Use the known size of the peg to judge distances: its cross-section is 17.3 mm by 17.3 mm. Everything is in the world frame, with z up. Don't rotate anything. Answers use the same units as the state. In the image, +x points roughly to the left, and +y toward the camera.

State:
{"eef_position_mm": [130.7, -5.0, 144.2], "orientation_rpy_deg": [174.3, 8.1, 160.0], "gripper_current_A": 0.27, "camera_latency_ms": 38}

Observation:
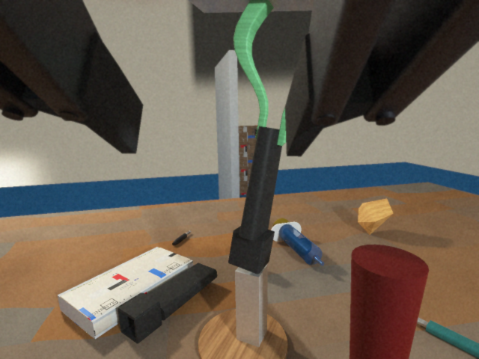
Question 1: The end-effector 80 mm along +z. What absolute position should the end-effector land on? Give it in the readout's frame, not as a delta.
[130.7, -5.0, 224.2]

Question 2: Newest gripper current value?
0.27 A
